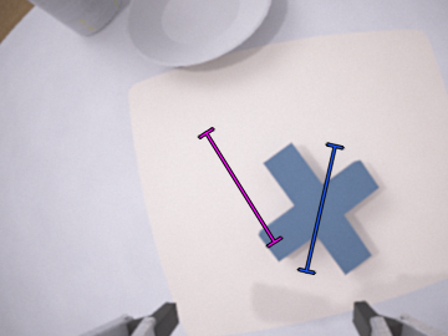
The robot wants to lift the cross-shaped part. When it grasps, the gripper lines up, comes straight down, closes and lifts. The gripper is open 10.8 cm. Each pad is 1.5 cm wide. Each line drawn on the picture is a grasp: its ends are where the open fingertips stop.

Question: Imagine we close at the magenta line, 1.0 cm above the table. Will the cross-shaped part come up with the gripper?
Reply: No
